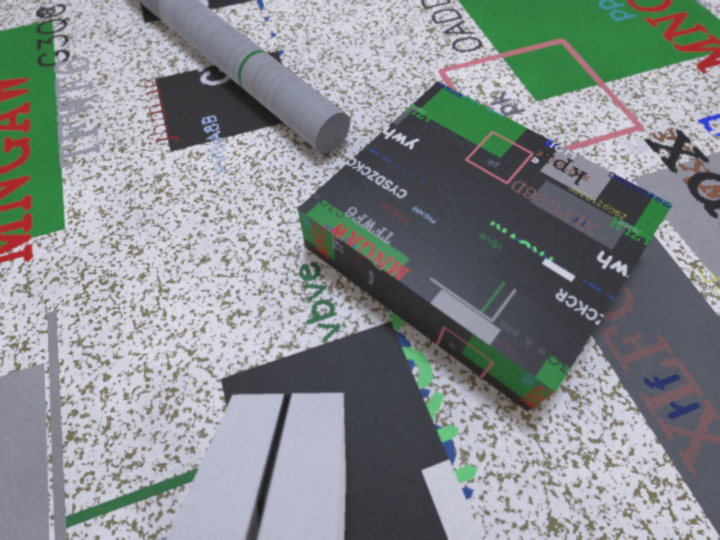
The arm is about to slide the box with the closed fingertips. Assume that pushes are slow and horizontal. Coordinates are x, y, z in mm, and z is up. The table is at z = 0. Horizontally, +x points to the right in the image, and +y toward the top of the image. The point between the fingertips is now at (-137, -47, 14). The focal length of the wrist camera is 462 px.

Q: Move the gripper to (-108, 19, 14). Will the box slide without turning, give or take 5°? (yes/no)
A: no

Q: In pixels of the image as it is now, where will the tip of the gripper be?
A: (406, 203)
